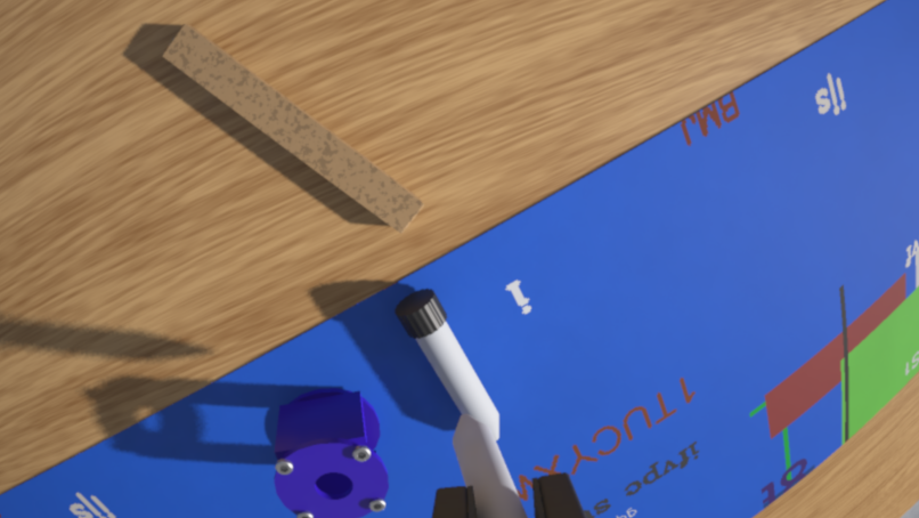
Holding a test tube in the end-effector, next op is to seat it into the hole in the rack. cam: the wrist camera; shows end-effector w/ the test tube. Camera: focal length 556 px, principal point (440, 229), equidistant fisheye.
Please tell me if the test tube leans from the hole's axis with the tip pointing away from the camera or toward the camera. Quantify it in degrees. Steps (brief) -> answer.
If it were straight, the test tube would be seen about 38° from end-on
It's seen about 38° from end-on
Its tail end leans 38 - 38 = 0°
=> 0 degrees

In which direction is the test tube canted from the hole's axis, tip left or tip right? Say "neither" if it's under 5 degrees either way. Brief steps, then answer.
Tip at (464, 417)
30 mm back along its center line: (492, 492)
If it were straight, that would be at (494, 491)
The difference has a component of 2.3 px left
At about 4.4 px/mm, that's 2.3 / 4.4 = 0.5 mm
Its tail end leans asin(0.5 / 30) = 1° that way, so its tip points right
=> neither

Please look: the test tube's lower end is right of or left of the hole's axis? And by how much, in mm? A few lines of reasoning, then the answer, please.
Tip at (464, 417), hole at (334, 486)
Gap along the axis ≈ 3.7 mm
Pushed straight in, it lands at (461, 409)
Its miss has a component of 140.7 px right
Scale that way ≈ 3.56 px/mm
Offset = 140.7 / 3.56 = 39.5 mm
=> right, 39.5 mm

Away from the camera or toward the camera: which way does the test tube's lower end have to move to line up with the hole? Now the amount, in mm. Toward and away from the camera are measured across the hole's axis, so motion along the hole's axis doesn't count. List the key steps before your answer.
Tip at (464, 417), hole at (334, 486)
Gap along the axis ≈ 3.7 mm
Pushed straight in, it lands at (461, 409)
Its miss has a component of 53.5 px toward the camera
Scale that way ≈ 2.7 px/mm
Offset = 53.5 / 2.7 = 19.8 mm
=> away, 19.8 mm
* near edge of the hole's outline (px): (330, 472)
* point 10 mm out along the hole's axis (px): (335, 509)
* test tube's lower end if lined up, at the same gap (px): (334, 494)
